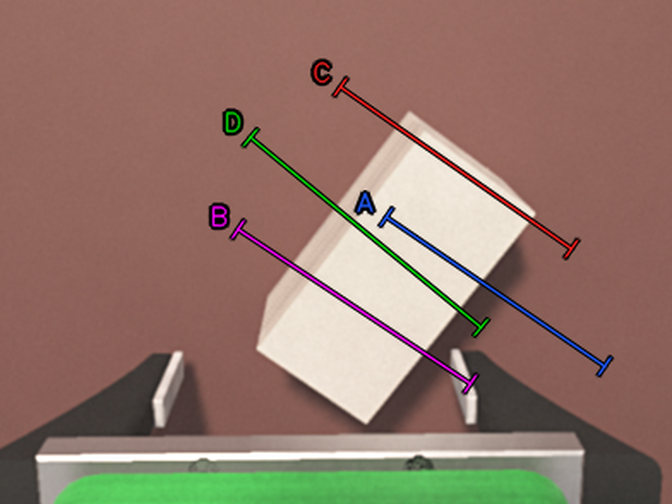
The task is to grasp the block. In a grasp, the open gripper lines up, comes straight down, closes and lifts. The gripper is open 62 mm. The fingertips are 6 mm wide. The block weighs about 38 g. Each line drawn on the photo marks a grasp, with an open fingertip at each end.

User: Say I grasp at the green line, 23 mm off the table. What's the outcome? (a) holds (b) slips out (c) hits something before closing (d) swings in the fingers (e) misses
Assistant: a
